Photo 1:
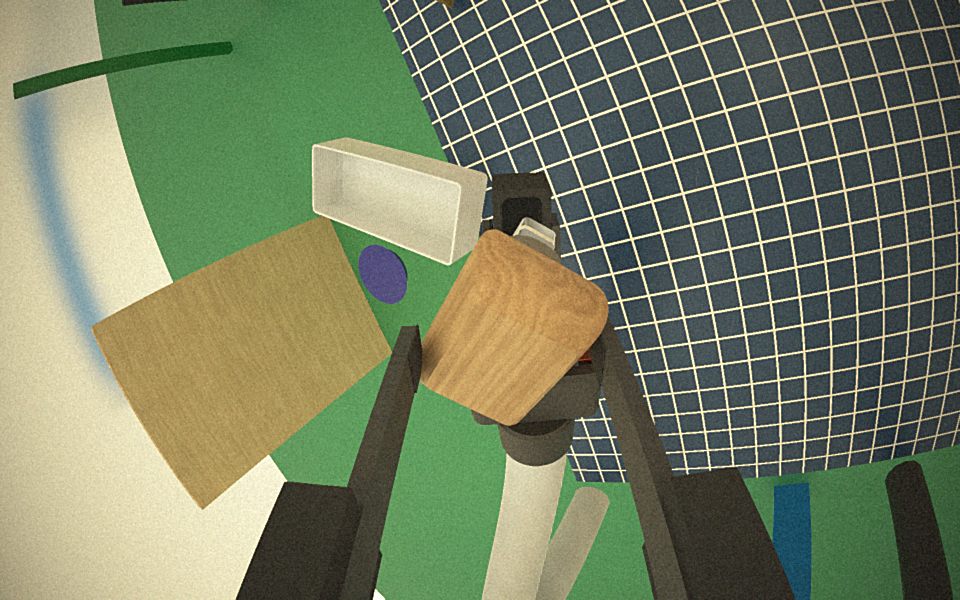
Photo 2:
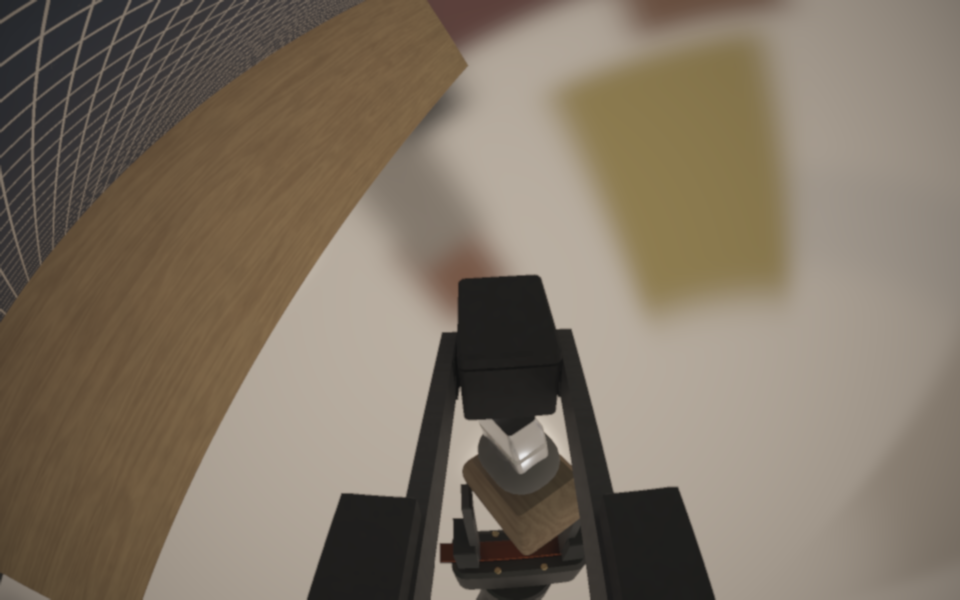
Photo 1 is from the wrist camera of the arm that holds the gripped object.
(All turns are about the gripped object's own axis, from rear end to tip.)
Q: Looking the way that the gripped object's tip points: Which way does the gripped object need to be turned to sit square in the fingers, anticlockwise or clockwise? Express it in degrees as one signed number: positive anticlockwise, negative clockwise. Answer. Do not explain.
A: 30

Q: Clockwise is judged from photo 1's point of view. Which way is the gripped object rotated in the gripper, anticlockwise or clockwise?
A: Clockwise

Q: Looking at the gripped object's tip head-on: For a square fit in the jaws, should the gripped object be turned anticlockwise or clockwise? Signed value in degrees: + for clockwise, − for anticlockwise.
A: 30

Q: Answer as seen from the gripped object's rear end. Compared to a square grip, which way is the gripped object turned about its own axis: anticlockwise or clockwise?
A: Clockwise
